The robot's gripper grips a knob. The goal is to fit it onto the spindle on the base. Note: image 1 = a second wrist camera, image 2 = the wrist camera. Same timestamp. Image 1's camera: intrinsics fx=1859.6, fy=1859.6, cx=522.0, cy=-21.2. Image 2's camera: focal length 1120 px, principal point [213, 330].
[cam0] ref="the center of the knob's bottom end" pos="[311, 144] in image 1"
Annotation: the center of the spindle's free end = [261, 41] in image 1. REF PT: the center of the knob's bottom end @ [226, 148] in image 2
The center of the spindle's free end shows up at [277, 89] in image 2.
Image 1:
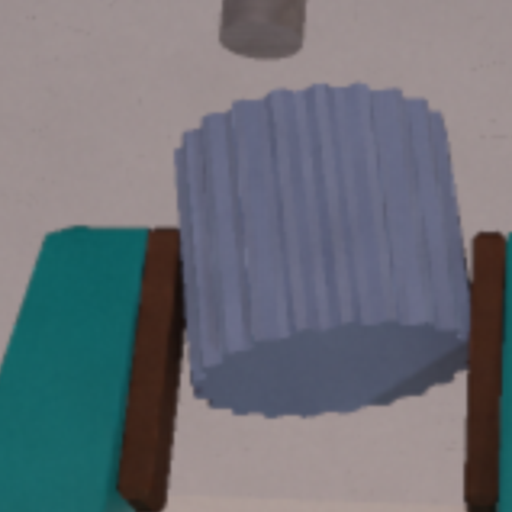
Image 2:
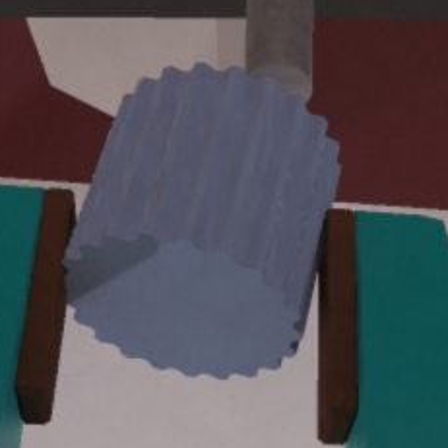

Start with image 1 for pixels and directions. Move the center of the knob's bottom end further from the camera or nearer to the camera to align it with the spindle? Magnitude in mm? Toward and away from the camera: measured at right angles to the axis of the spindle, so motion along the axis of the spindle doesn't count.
Nearer, 0.1 mm
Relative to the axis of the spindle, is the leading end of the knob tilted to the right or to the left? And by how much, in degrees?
Left, 10°
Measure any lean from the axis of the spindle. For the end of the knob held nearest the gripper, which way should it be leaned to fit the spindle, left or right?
left
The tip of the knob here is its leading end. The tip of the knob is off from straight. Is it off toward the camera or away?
away
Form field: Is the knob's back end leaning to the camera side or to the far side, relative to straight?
The back end leans 2° to the camera side.
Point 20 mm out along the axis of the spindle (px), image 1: [230, 346]
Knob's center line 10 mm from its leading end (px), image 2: [195, 257]
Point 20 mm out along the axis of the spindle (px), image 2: [271, 309]
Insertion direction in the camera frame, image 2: [0.05, -0.85, 0.52]
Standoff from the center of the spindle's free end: 6.8 mm
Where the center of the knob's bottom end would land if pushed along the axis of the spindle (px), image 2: [230, 79]
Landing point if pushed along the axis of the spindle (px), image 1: [319, 46]
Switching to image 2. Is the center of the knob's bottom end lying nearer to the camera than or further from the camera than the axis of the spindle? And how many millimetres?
Nearer, 0.9 mm
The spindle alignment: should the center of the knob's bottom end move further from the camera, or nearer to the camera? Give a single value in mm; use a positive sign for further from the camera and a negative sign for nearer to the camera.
+0.9
